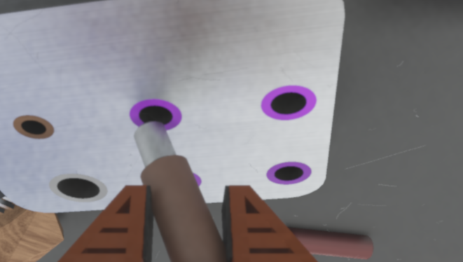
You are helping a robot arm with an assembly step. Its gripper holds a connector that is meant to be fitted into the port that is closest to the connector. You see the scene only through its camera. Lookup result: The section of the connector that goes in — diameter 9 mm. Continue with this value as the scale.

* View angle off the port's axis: 52°
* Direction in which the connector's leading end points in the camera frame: [-0.35, -0.78, 0.52]
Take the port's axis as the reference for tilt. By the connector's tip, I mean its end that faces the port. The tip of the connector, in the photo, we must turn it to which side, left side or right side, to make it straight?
right
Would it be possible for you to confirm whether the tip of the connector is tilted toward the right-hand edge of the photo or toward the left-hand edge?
It is tilted toward the left-hand edge.
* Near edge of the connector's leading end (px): (148,121)
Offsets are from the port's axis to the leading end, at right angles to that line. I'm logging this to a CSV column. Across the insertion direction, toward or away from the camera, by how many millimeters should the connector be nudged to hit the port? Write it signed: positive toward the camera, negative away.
3
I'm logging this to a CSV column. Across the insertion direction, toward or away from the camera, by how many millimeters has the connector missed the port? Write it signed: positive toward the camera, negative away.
-3
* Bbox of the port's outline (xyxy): [138, 105, 172, 126]
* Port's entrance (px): (155,116)
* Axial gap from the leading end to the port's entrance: 2 mm
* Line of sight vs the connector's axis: 56°
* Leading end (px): (147,128)
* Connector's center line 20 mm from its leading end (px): (172,189)
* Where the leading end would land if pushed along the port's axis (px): (148,121)
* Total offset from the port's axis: 3 mm
